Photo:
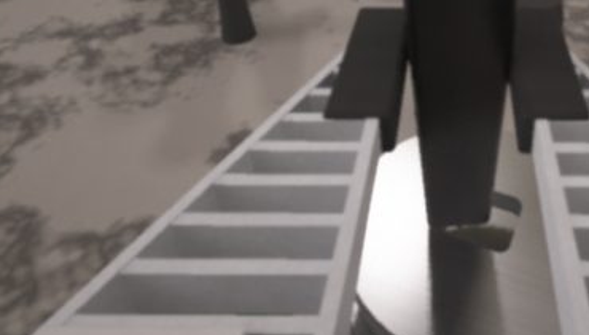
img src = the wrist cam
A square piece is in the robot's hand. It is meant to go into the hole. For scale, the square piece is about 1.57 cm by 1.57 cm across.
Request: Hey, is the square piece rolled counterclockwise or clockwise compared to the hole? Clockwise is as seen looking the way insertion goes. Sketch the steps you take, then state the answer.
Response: Across its lower end, its midline runs from (425, 197) to (487, 192)
Matched to the hole, that would run from (427, 184) to (486, 205)
So it's rolled about 25° counterclockwise
Answer: counterclockwise
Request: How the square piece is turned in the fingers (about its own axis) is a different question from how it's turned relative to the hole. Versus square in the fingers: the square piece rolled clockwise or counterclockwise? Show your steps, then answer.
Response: Across its lower end, its midline runs from (425, 197) to (487, 192)
Square in the fingers, that would run from (425, 194) to (487, 194)
So it's rolled about 5° counterclockwise
Answer: counterclockwise
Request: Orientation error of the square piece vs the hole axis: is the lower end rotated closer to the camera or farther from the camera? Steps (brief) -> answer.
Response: Lower end at (456, 194)
50 mm back along its center line: (457, 82)
If it were straight, that would be at (467, 28)
The difference has a component of 45.3 px closer to the camera
At about 3.08 px/mm, that's 45.3 / 3.08 = 14.7 mm
Its upper end leans asin(14.7 / 50) = 17° that way, so its lower end points farther from the camera
Answer: farther
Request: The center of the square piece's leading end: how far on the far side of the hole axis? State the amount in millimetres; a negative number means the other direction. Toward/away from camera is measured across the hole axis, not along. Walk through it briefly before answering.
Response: Lower end at (456, 194), hole at (483, 215)
Gap along the axis ≈ 9.7 mm
Pushed straight in, it lands at (454, 219)
Its miss has a component of 7.1 px closer to the camera
Scale that way ≈ 3.23 px/mm
Offset = 7.1 / 3.23 = 2.2 mm
Answer: -2.2
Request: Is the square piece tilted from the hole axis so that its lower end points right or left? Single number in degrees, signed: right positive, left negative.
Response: +1
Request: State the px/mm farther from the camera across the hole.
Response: 3.2
